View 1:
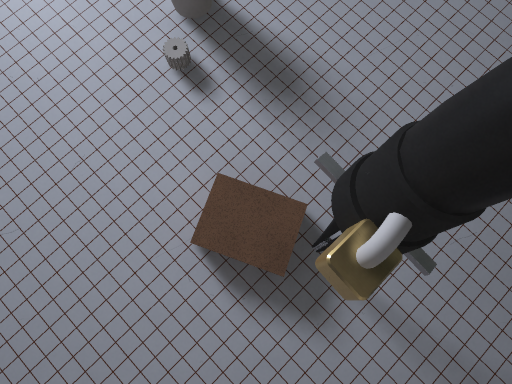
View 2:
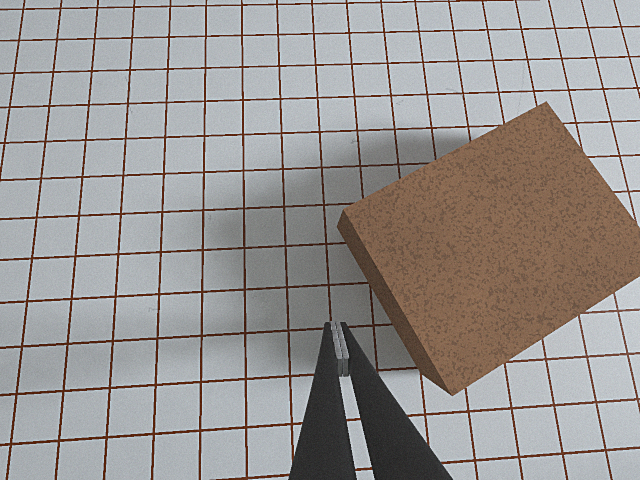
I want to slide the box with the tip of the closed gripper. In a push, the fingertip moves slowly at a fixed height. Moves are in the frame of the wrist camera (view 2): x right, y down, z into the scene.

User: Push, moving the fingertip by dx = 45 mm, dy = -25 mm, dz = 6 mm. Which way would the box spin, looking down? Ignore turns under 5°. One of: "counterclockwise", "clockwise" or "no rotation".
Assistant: no rotation

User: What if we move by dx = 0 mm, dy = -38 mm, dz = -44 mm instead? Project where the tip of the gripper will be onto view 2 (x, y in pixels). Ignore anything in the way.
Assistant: [342, 237]
